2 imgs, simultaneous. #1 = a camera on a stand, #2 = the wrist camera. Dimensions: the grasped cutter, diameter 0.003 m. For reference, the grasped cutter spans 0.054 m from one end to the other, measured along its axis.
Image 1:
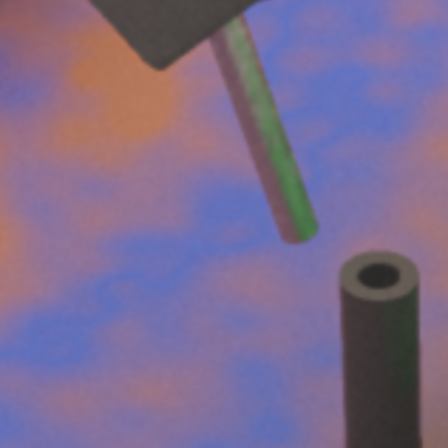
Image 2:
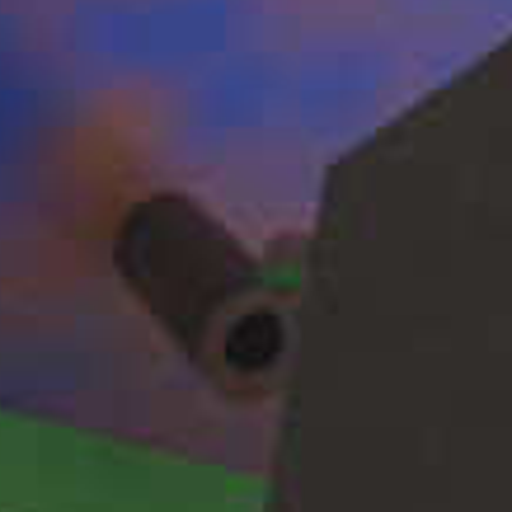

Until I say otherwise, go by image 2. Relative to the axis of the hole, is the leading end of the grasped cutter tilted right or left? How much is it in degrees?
10° left

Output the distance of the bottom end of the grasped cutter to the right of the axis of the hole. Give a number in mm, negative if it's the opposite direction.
-0.1

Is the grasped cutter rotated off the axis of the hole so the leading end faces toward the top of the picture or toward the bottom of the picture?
Down

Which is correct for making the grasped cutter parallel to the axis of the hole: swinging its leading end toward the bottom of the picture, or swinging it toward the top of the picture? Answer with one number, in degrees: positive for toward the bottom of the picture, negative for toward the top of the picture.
-14

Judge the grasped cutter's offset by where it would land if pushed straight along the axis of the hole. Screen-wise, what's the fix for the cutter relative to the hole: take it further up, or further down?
Take it further down on the screen.
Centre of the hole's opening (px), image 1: (379, 275)
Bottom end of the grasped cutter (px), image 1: (301, 235)
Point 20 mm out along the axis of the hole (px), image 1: (373, 52)
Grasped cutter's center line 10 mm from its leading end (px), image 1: (259, 120)
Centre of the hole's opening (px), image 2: (256, 343)
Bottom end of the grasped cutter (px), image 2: (284, 261)
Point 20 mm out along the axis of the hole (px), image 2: (401, 500)
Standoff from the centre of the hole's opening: 4.7 mm
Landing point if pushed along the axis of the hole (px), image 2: (254, 233)
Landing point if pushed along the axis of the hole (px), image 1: (303, 286)
